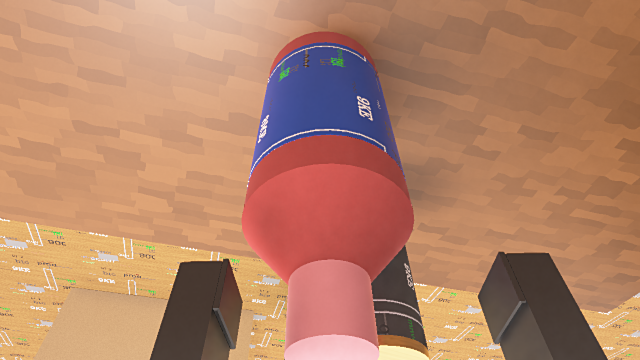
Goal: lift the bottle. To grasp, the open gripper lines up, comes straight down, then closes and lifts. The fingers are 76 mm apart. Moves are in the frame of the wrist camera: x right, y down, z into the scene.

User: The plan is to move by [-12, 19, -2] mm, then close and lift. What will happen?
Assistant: It's held firmly, and lifts cleanly.

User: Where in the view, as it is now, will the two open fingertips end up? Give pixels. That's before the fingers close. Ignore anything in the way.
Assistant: [194, 344] and [448, 339]

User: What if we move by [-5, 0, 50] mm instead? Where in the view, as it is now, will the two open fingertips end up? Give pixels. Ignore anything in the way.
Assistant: [250, 250] and [423, 245]
